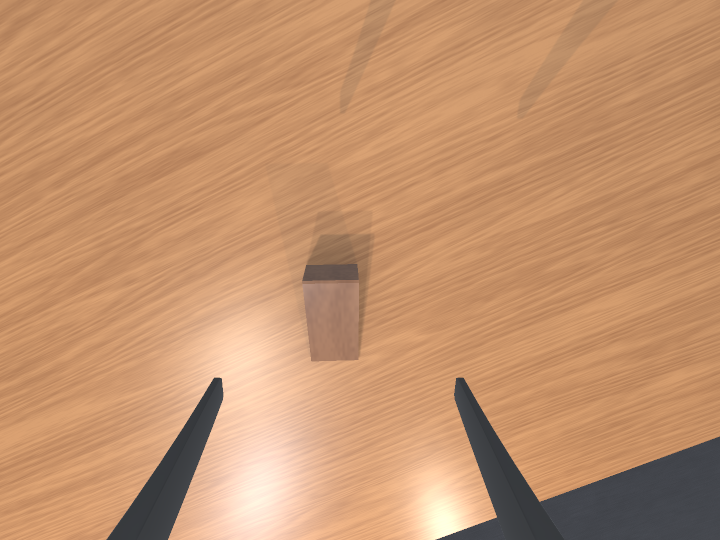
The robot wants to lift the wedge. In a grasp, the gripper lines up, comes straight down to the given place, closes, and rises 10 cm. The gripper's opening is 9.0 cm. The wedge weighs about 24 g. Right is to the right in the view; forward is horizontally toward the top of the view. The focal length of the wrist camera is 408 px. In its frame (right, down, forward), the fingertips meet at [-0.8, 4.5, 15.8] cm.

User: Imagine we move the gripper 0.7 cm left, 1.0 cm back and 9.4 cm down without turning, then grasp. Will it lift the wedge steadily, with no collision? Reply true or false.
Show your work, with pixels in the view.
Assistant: Open fingertips: [255, 304] and [403, 305]
Their height above the table: 3.2 cm
Way in: clear.
Between the pads: nothing. They close 0.6 cm short of it.
Answer: false

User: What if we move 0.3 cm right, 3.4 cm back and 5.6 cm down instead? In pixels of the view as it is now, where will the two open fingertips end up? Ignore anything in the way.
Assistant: [264, 375] and [429, 375]

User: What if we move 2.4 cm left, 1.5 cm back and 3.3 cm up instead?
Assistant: [124, 490] and [405, 487]

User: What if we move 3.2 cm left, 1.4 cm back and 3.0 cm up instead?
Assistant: [101, 483] and [380, 480]

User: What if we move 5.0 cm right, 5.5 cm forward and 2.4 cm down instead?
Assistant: [350, 230] and [572, 234]

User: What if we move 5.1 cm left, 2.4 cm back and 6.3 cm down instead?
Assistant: [164, 354] and [330, 355]

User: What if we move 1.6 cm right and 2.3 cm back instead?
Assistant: [269, 434] and [489, 433]

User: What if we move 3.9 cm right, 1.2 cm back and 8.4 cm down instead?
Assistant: [331, 313] and [481, 314]

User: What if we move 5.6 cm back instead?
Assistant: [237, 495] and [444, 492]
